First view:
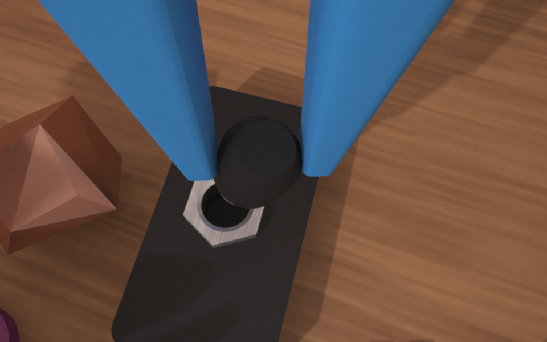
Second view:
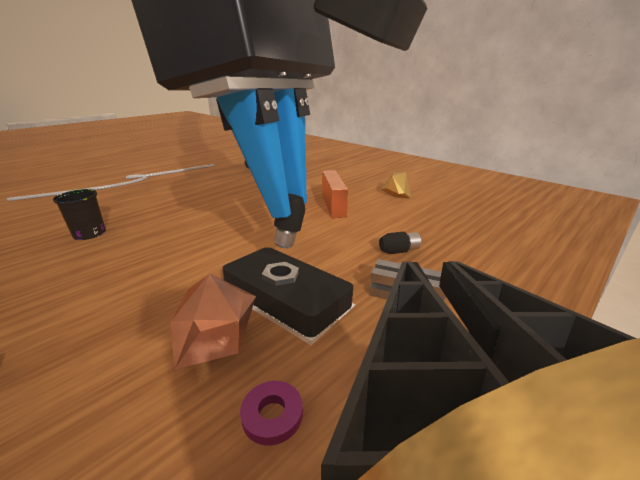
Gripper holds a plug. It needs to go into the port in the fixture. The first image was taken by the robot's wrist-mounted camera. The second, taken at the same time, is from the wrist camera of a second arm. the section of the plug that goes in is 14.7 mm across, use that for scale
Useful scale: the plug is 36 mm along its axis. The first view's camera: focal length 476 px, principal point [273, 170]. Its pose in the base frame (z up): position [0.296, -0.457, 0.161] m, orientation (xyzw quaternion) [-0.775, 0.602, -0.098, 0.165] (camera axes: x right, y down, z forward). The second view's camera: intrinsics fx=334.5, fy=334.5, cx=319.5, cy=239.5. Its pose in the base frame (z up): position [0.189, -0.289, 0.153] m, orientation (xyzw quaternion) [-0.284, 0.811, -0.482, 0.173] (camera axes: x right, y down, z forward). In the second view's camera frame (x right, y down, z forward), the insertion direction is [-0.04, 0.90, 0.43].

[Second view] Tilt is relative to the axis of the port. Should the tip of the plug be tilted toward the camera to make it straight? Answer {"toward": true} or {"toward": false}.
{"toward": false}
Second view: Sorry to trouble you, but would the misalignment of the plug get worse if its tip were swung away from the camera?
No
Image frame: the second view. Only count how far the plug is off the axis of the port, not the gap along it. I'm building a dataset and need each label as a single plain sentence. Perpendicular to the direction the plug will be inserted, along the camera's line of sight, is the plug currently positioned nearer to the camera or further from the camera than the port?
It is positioned further from the camera.
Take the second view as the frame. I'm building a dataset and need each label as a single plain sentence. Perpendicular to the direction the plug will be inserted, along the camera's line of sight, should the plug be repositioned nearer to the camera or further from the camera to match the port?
It should be repositioned nearer to the camera.
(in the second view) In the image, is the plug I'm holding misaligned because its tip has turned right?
No
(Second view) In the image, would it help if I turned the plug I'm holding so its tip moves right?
Yes
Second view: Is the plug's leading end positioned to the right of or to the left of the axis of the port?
right
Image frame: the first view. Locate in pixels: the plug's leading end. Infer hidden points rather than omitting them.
[242, 181]
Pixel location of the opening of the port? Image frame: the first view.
[225, 204]
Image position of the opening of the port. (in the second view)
[280, 270]
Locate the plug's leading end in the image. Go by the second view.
[282, 245]
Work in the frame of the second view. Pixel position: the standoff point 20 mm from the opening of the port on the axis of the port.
[280, 245]
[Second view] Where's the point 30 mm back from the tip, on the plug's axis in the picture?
[292, 204]
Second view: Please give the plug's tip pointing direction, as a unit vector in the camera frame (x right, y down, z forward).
[-0.25, 0.92, 0.31]
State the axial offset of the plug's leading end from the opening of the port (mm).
17.1 mm
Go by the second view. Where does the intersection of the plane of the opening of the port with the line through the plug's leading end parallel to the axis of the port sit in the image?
[283, 266]
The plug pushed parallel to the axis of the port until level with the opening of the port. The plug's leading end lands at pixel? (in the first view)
[244, 200]
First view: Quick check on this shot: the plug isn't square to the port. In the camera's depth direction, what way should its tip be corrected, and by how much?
Toward the camera, 11°
